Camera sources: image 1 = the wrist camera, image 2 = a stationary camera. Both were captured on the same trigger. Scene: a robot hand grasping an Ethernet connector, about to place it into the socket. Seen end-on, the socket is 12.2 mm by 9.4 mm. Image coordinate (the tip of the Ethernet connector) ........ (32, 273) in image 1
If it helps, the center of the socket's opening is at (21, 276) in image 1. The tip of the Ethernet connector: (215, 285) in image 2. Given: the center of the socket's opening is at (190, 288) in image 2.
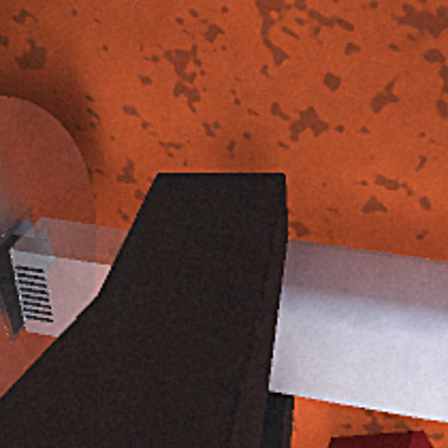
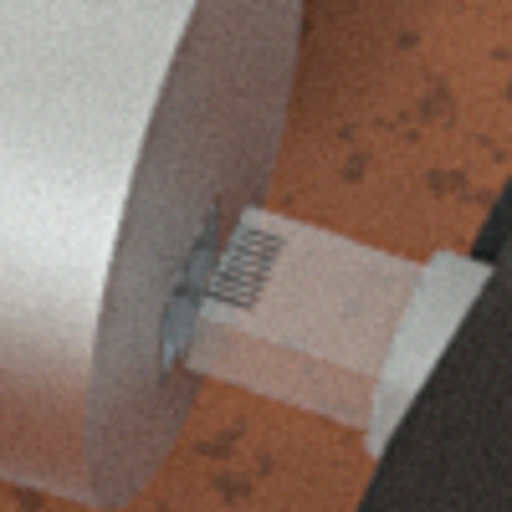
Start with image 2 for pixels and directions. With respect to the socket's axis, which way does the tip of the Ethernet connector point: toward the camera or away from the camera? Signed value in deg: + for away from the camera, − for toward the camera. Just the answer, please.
-4
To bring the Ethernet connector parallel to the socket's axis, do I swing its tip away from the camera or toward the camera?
Away
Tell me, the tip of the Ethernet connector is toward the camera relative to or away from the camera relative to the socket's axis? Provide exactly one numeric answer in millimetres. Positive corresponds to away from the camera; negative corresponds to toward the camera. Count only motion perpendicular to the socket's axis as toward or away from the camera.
0.5
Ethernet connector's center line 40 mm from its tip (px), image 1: (367, 327)
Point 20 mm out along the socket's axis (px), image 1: (174, 311)
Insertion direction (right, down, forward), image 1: [-0.95, -0.14, 0.27]
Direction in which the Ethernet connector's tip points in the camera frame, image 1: [-0.98, -0.11, 0.19]
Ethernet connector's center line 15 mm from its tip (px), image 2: (400, 350)
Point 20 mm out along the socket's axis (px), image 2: (439, 359)
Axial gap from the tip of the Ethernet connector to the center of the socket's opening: 1.7 mm
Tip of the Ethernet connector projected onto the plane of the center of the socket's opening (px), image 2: (194, 279)
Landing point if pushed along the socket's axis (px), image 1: (19, 270)
